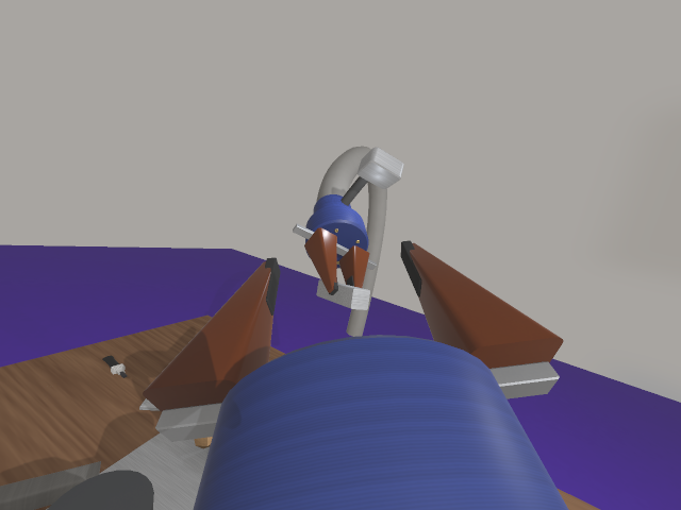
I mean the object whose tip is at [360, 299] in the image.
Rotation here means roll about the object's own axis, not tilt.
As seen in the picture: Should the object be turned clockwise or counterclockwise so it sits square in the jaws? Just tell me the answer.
clockwise
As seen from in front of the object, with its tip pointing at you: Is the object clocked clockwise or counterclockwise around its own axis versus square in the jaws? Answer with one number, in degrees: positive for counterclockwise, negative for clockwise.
+14
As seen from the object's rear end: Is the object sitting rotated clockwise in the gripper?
yes
